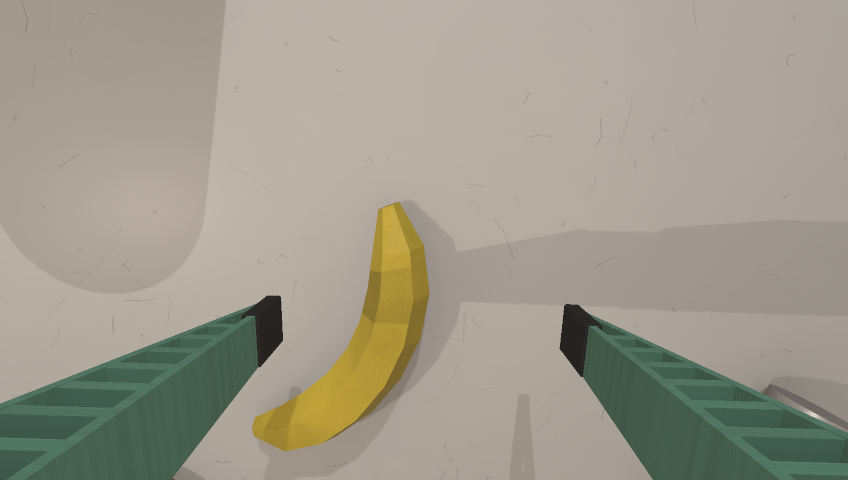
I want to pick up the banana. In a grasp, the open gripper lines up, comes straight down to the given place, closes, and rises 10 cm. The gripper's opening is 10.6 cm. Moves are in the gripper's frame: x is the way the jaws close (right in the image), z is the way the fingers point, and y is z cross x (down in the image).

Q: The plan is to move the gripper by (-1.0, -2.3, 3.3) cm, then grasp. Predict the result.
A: It's held firmly, and lifts cleanly.

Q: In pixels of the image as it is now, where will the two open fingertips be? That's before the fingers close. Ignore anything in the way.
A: (287, 241) and (518, 248)
